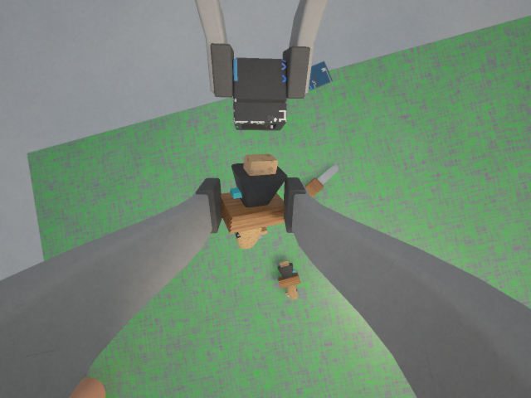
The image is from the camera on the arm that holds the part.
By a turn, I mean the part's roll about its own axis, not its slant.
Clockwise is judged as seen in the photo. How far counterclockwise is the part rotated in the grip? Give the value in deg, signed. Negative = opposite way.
24.6

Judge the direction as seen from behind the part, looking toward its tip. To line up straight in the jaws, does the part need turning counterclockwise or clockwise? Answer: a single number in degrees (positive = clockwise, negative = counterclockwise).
-24.6

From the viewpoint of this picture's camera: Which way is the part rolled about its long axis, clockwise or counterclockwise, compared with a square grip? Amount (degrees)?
24.6° counterclockwise

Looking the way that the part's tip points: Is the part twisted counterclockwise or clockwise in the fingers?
Clockwise
